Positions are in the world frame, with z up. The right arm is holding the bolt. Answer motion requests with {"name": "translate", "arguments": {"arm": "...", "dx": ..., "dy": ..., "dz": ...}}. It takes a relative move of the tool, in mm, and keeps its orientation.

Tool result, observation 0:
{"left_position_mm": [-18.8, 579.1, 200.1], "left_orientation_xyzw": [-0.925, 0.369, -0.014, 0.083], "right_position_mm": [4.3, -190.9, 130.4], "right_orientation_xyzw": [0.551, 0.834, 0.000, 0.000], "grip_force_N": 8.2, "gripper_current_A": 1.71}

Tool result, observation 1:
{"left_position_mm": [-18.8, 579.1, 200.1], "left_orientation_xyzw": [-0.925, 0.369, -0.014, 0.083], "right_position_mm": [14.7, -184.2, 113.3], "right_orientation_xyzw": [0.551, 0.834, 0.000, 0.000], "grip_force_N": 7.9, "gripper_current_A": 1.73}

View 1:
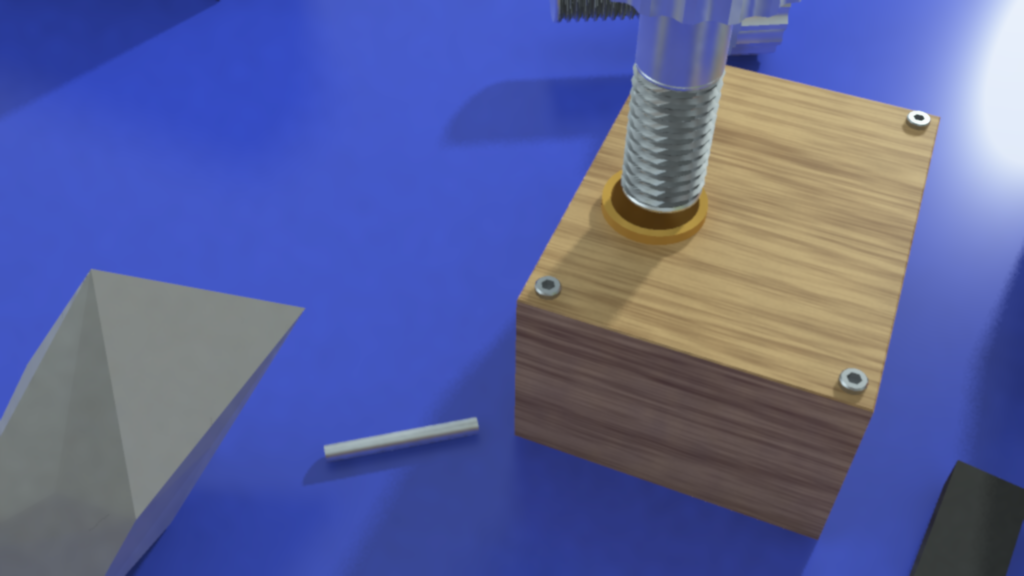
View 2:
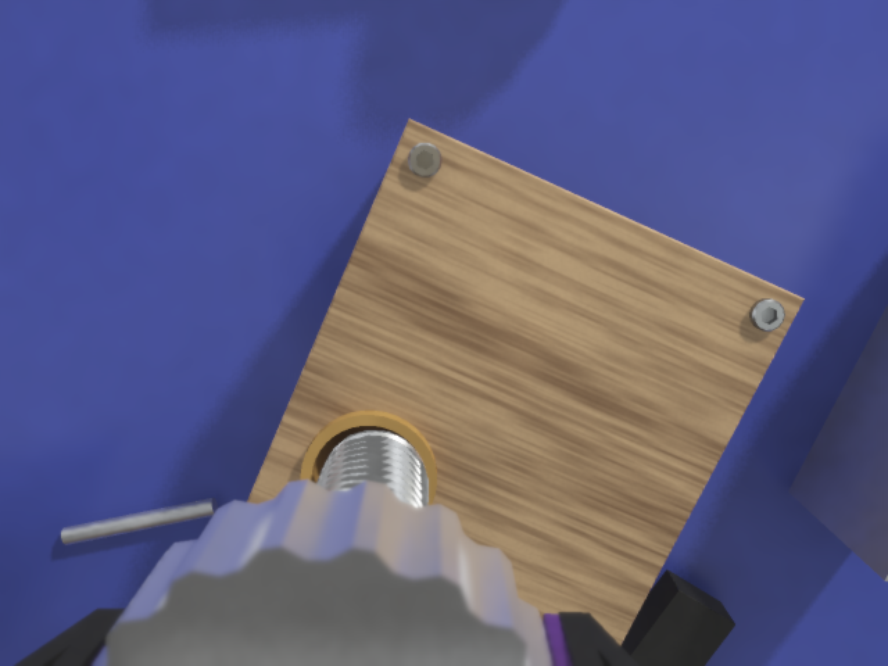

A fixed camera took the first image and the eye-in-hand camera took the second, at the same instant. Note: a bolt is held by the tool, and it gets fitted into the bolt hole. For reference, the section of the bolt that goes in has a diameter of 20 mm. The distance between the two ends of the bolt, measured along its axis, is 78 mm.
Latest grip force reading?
7.9 N
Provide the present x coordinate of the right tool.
14.7 mm
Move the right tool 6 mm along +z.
{"name": "translate", "arguments": {"arm": "right", "dx": 0.0, "dy": 0.0, "dz": 6.0}}
